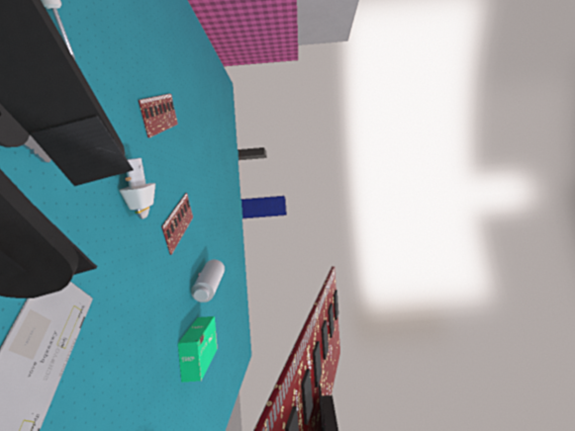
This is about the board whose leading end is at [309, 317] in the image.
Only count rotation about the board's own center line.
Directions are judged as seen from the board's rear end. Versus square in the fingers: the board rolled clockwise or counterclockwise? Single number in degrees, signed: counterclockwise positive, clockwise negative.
15
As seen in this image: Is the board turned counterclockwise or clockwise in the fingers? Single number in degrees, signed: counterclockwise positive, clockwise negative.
-15
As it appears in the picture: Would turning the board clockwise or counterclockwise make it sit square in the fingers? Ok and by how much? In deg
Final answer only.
Counterclockwise, 15 deg
